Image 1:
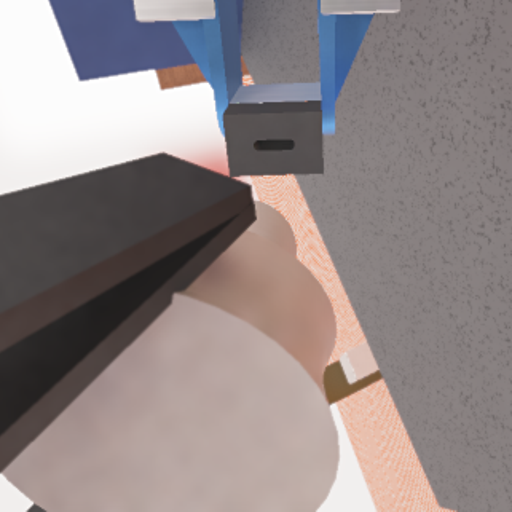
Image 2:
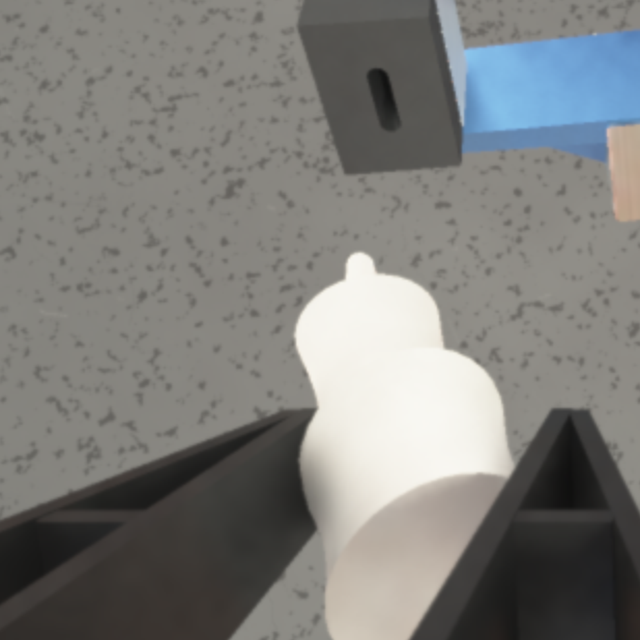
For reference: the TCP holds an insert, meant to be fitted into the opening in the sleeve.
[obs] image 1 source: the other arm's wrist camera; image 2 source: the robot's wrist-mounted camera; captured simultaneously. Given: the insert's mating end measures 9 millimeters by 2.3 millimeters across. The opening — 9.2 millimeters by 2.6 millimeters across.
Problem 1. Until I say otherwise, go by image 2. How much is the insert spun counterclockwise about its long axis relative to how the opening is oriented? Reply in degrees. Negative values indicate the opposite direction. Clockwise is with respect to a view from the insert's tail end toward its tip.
-18
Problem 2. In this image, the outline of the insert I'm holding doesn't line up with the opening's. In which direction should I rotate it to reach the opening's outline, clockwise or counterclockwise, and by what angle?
Counterclockwise, 18°.
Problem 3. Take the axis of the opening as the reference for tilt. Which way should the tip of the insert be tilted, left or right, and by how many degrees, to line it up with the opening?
Right, 15 degrees
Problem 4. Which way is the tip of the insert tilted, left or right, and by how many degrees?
Left, 15 degrees
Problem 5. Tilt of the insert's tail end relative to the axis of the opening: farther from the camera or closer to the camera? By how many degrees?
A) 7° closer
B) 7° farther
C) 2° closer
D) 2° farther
A
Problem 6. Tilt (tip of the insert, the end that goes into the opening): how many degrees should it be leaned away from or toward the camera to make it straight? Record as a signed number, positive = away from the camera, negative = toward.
-7°
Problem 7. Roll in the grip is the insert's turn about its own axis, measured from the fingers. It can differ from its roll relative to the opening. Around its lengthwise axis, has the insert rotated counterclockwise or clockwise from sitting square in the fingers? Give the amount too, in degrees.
Clockwise, 18°
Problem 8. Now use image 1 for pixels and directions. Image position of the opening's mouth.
(274, 145)
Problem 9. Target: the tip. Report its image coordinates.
(255, 231)
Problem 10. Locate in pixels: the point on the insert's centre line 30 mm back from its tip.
(190, 348)
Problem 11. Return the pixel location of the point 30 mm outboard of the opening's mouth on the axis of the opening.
(258, 218)
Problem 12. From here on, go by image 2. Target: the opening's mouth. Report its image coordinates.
(384, 100)
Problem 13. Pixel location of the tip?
(356, 284)
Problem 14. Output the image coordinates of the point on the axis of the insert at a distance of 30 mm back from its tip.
(419, 504)
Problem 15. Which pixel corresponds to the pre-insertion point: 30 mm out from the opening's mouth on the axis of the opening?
(359, 262)
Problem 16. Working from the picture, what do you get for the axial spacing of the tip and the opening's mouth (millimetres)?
33.4 mm
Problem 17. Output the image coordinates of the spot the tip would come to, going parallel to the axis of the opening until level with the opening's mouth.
(384, 100)
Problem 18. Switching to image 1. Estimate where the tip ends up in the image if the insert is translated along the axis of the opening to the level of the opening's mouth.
(274, 145)
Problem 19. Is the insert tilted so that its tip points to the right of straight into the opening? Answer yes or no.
yes
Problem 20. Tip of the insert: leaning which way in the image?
Right
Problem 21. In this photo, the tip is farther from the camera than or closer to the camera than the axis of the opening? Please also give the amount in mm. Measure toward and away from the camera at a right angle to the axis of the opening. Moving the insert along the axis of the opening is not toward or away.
0.0 mm
